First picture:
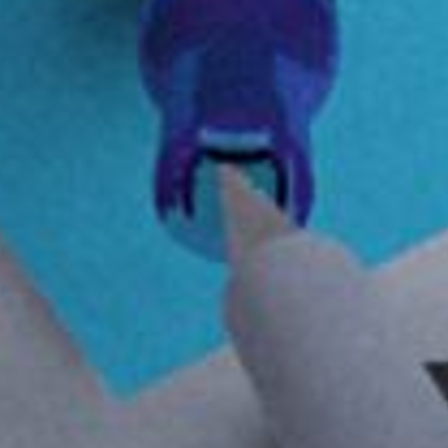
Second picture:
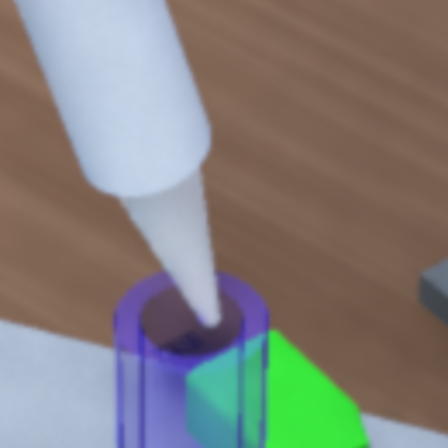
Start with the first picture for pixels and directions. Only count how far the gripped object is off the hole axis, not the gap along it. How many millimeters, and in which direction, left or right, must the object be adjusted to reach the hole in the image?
1 mm, right

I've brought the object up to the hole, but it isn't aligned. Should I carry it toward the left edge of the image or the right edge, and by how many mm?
The right edge, 1 mm

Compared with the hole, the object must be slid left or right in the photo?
Right

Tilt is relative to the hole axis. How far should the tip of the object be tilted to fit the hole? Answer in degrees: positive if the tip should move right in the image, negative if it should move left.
+14.4°

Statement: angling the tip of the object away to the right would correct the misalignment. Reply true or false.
true

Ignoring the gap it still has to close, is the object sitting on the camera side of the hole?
Yes

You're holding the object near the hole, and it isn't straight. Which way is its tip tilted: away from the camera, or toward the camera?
toward

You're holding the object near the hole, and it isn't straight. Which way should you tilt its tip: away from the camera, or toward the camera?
away

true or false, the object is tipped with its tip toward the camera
true
